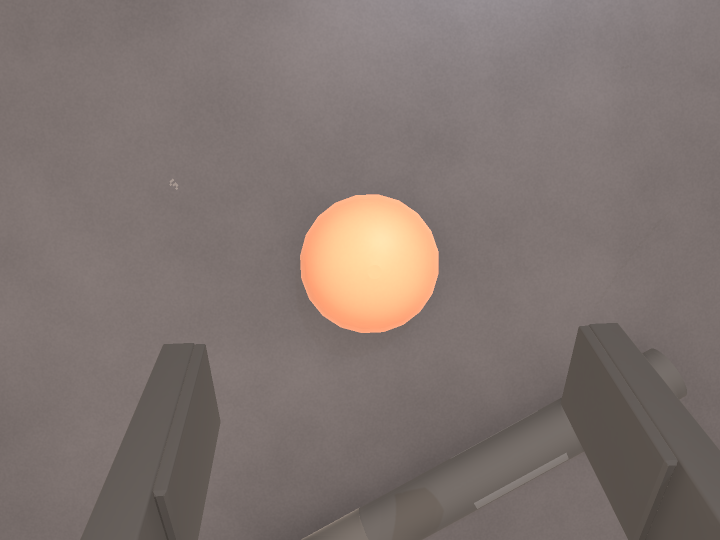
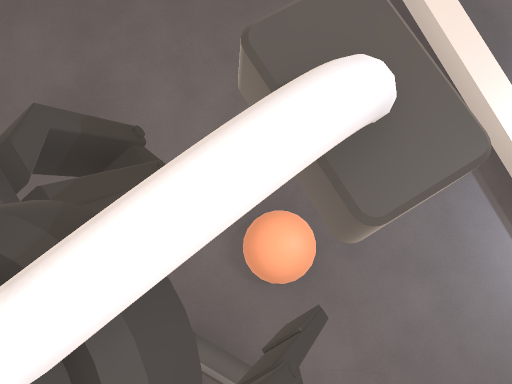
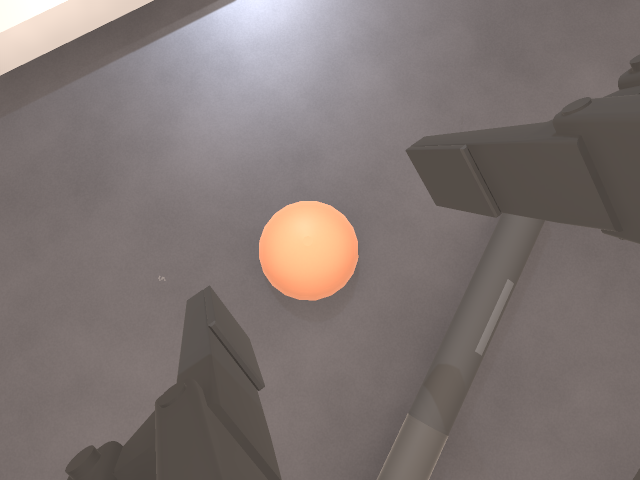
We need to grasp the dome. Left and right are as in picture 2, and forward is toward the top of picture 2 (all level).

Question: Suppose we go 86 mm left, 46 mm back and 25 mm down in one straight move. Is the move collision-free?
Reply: Yes.
